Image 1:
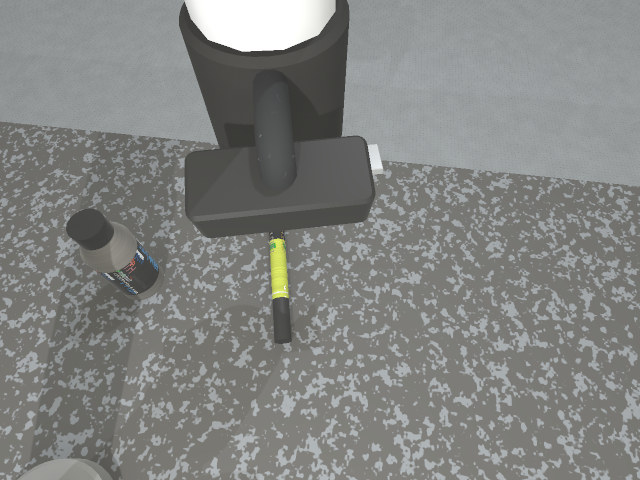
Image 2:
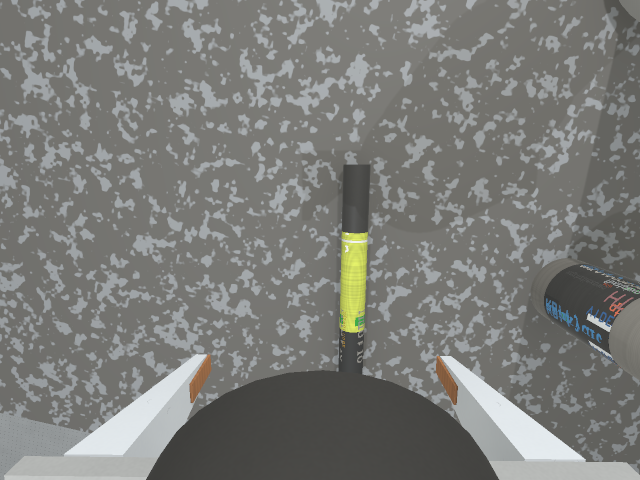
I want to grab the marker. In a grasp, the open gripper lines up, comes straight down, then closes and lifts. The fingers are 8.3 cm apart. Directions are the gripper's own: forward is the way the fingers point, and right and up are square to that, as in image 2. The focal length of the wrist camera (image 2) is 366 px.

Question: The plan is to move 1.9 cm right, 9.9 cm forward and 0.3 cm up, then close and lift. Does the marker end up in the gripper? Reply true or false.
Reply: true

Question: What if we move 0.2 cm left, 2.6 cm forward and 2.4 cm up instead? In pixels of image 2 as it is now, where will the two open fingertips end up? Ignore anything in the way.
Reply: (220, 279) and (415, 280)

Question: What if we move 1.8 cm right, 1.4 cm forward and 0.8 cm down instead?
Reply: (264, 364) and (467, 365)
